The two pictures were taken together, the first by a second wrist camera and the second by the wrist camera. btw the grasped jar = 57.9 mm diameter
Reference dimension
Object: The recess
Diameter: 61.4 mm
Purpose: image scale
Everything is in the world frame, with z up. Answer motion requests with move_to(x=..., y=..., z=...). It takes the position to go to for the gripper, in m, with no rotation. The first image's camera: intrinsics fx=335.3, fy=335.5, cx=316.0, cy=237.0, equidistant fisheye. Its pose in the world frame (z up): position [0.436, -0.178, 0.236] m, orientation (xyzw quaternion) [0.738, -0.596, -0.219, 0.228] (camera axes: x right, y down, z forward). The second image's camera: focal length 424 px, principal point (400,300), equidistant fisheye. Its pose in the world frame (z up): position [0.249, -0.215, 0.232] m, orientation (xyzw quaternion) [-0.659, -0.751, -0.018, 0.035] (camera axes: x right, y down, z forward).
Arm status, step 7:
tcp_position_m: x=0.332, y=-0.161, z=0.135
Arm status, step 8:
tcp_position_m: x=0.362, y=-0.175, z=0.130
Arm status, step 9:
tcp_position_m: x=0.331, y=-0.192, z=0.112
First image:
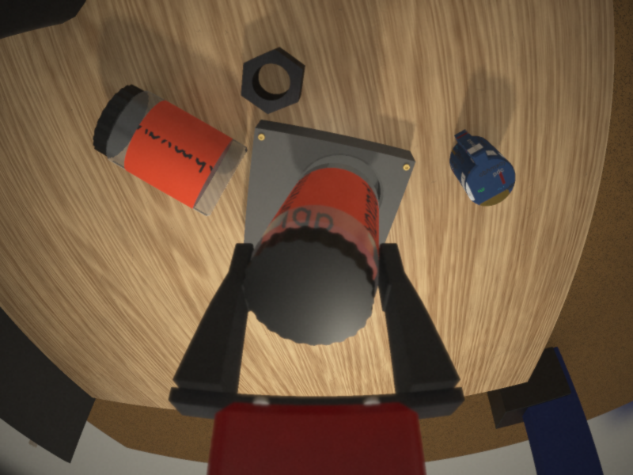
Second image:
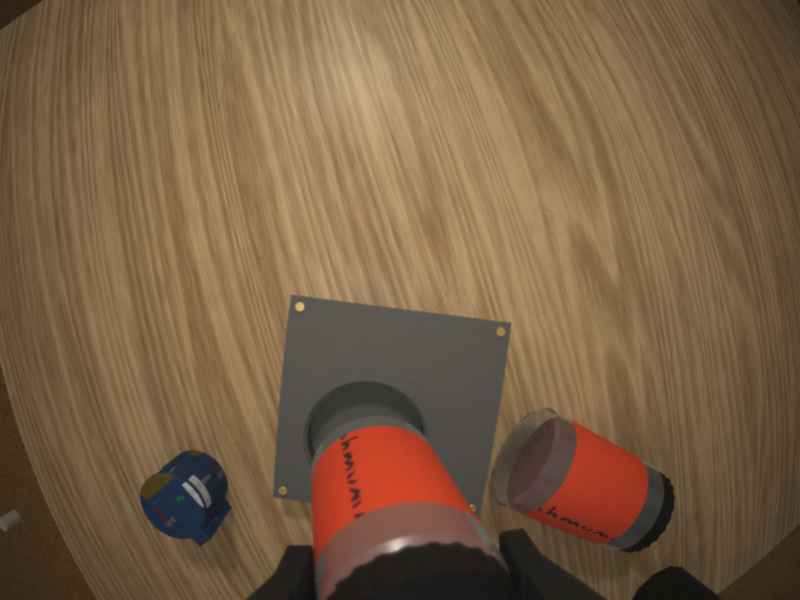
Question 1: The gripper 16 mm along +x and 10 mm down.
move_to(x=0.347, y=-0.192, z=0.102)
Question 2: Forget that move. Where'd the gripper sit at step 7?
x=0.332, y=-0.161, z=0.135
